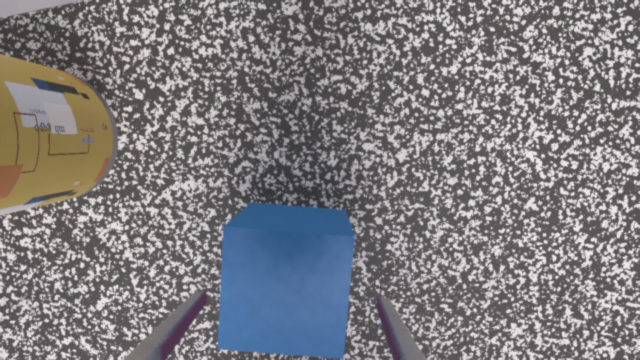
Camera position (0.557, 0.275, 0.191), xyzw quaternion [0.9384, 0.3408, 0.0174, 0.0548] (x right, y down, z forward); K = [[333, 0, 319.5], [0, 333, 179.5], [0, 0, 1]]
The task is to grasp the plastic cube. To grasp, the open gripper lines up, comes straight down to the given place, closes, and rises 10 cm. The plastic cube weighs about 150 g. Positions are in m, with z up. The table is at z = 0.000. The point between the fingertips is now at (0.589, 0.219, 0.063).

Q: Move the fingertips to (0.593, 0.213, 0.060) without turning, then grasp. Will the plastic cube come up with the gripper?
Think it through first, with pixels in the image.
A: Open fingertips: (208, 310) and (373, 315)
Their height above the table: 0.060 m
Way in: clear.
Between the pads: nothing. They close 0.004 m short of it.
Answer: No

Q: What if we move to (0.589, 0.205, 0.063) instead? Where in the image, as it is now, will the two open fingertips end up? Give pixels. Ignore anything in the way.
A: (186, 320) and (355, 326)

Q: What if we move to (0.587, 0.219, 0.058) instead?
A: (206, 288) and (371, 293)

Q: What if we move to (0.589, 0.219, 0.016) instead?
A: (236, 257) and (362, 261)

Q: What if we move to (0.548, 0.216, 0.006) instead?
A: (182, 210) and (303, 214)
